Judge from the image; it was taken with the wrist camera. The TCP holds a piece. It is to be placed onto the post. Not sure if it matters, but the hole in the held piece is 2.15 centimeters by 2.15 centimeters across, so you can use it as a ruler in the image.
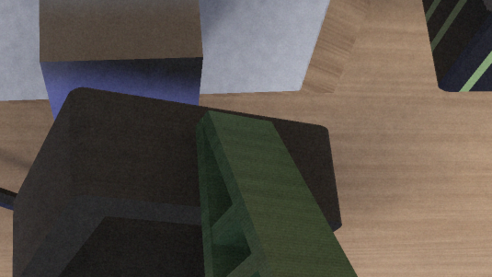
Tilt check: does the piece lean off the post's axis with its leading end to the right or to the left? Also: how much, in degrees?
0 deg
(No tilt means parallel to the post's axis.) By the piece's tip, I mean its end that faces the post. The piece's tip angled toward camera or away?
away
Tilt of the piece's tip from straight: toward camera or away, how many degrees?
Away, 2°
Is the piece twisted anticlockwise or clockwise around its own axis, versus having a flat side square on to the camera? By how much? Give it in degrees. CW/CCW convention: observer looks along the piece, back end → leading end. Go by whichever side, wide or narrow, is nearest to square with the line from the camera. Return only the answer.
clockwise, 22 deg
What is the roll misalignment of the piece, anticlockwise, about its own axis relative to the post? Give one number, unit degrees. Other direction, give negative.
-21
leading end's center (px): x=161, y=167
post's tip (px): x=125, y=99
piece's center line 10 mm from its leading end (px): x=165, y=244
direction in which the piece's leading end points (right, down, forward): [-0.07, -0.93, 0.35]
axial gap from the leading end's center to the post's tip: 9.5 mm
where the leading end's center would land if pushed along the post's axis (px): x=157, y=98
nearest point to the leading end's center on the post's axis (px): x=127, y=169
